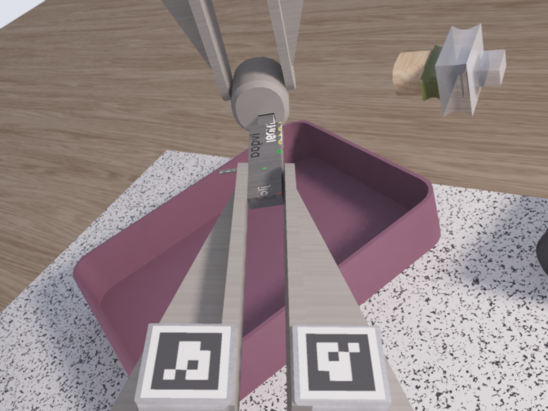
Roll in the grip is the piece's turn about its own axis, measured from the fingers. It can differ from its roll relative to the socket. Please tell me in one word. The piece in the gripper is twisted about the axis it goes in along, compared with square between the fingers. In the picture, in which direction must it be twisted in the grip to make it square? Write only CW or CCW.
CW
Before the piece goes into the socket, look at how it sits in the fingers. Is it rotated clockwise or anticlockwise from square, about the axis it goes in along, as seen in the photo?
It's rotated anticlockwise from square.
